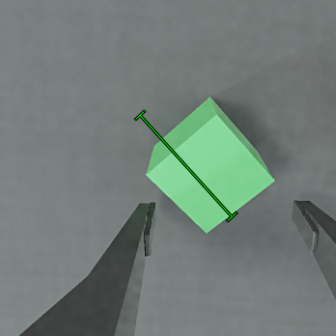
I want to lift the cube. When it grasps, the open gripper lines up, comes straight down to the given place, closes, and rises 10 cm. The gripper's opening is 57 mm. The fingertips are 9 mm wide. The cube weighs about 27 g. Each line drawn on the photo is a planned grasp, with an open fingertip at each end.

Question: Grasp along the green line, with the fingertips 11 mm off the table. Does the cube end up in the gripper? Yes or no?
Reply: Yes
